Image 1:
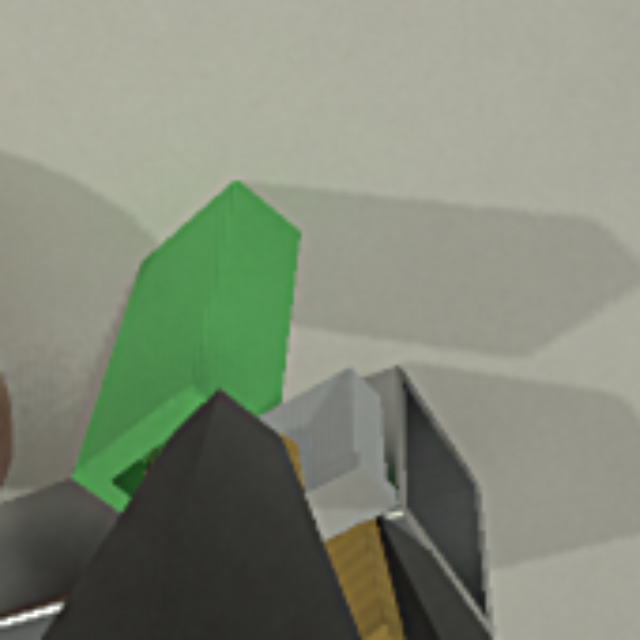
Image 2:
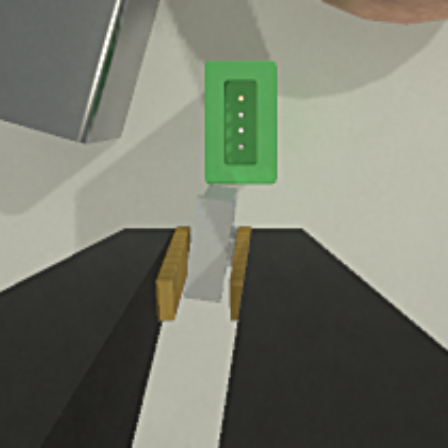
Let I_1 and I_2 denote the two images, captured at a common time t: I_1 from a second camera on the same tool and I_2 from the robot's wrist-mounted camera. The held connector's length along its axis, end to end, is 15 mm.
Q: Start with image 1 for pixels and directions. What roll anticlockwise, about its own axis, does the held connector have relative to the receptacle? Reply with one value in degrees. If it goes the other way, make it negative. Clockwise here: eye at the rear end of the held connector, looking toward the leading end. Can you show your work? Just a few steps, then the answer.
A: Across its leading end, its midline runs from [255, 441] to [366, 381]
Matched to the receptacle, that would run from [261, 446] to [360, 374]
So it's rolled about 8° clockwise
Final answer: -8
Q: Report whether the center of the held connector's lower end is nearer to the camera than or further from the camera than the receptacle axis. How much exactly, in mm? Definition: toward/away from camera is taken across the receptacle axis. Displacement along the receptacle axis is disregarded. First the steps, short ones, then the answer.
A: Leading end at [309, 411], receptacle at [170, 466]
Gap along the axis ≈ 0.6 mm
Pushed straight in, it lands at [309, 408]
Its miss has a component of 82.4 px nearer to the camera
Scale that way ≈ 6.33 px/mm
Offset = 82.4 / 6.33 = 13.0 mm
Final answer: Nearer, 13.0 mm
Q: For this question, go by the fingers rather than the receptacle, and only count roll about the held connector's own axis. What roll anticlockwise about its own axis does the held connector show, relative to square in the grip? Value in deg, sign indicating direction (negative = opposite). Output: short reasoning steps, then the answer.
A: Across its leading end, its midline runs from [255, 441] to [366, 381]
Square in the fingers, that would run from [261, 446] to [360, 374]
So it's rolled about 8° clockwise
Final answer: -8
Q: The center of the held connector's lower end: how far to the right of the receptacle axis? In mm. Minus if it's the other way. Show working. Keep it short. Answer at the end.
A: Leading end at [309, 411], receptacle at [170, 466]
Gap along the axis ≈ 0.6 mm
Pushed straight in, it lands at [309, 408]
Its miss has a component of 128.9 px to the right
Scale that way ≈ 8.94 px/mm
Offset = 128.9 / 8.94 = 14.4 mm
Final answer: 14.4
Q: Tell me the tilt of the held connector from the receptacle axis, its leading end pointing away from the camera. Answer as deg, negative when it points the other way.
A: 2
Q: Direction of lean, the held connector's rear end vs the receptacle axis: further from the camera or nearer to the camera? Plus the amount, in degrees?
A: Nearer, 2°
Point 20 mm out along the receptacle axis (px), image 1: [137, 613]
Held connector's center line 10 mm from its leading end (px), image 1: [308, 479]
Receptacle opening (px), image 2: [240, 122]
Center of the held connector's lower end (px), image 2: [218, 225]
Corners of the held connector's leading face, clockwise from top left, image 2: [209, 184], [238, 188], [227, 267], [198, 263]
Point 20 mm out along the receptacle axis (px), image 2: [232, 126]
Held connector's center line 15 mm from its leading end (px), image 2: [208, 249]
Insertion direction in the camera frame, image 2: [0.00, -0.03, 1.00]
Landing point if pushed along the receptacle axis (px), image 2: [218, 225]
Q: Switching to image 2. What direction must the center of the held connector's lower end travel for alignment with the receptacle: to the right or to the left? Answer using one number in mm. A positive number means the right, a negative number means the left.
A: 4.1
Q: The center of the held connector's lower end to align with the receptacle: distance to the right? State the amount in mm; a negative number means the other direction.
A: 4.1
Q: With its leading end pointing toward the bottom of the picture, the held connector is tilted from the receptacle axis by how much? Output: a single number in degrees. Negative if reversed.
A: -3
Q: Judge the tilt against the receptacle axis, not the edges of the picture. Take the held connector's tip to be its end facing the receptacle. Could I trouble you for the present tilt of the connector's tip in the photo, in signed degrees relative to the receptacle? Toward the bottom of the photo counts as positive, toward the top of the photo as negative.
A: -3°
